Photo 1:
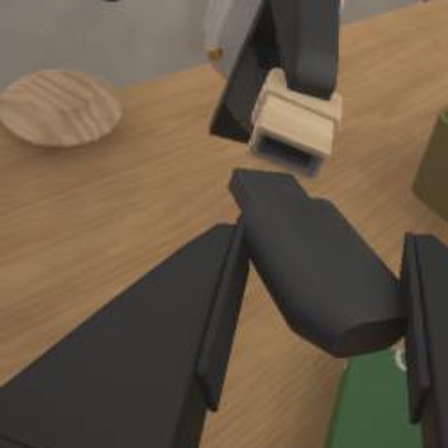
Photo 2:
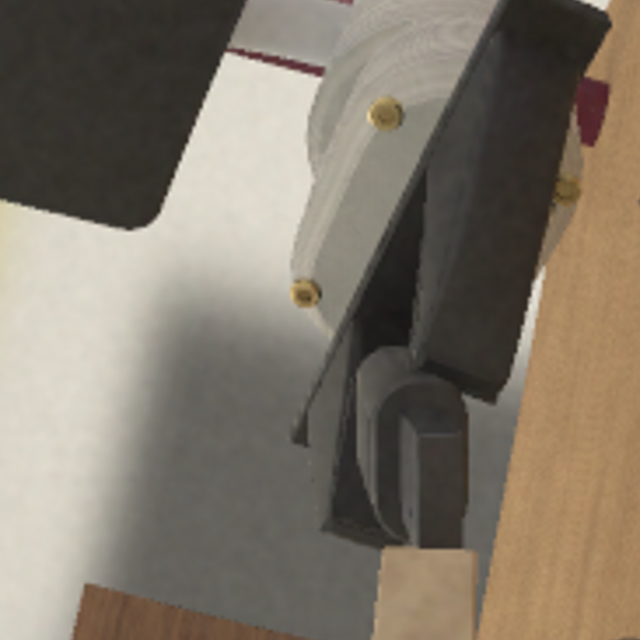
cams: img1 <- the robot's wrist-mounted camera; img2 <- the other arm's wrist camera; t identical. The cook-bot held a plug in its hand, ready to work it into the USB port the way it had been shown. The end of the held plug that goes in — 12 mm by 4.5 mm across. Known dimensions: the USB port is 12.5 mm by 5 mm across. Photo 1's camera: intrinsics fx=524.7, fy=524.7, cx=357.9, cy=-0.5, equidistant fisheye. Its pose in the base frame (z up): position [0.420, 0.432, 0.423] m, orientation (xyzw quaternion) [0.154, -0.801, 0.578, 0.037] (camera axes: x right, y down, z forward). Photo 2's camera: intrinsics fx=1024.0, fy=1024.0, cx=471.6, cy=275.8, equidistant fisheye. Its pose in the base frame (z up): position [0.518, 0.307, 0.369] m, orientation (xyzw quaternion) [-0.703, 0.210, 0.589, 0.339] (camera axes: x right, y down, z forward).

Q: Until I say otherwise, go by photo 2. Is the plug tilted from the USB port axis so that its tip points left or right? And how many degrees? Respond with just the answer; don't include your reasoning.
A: 10.3° right

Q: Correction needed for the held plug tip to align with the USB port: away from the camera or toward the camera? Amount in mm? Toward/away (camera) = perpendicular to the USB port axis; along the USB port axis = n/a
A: 4 mm away

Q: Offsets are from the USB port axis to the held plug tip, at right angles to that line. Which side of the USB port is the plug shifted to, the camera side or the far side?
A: The camera side, 4 mm.

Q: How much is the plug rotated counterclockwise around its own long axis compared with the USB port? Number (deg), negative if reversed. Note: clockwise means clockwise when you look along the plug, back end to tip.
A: 0.9

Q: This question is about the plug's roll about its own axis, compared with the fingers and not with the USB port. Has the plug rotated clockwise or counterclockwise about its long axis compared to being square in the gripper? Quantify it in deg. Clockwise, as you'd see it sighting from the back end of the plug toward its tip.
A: 22.4° clockwise

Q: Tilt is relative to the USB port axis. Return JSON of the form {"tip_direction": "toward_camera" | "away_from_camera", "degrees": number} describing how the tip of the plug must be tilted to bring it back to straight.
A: {"tip_direction": "away_from_camera", "degrees": 28.8}

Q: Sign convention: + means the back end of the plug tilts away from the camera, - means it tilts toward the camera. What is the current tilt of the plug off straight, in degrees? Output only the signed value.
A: +28.8
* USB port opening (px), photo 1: (287,155)
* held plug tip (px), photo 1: (260,180)
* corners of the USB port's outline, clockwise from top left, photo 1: (262,133), (321,158), (311,176), (254,152)
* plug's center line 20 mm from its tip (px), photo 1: (307,250)
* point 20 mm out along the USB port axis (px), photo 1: (273,221)
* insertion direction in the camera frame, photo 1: [0.01, -0.30, 0.95]
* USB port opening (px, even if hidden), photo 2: (429,605)
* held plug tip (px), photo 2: (440,496)
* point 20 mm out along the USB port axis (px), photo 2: (439,454)
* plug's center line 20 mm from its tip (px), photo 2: (411,444)
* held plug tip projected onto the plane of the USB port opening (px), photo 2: (435,578)
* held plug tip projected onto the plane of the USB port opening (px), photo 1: (268,149)

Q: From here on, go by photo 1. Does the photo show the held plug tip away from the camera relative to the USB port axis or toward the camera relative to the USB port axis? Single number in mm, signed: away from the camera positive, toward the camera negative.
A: 0
